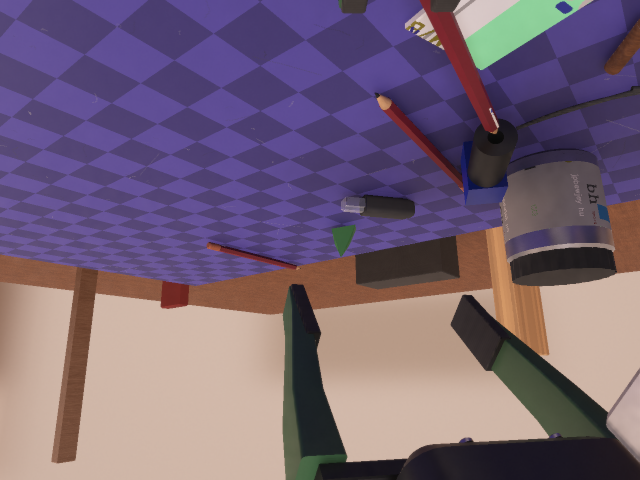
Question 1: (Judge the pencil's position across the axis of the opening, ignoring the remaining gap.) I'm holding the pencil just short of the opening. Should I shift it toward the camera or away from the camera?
I should shift it toward the camera.

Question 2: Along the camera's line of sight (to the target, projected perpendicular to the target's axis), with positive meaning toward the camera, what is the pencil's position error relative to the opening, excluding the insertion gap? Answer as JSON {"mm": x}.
{"mm": -0.9}

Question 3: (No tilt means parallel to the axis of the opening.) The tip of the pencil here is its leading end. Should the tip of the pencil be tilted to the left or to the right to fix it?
The tip should be tilted to the left.

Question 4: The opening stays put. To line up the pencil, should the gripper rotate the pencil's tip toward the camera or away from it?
Rotate the tip 9° toward the camera.
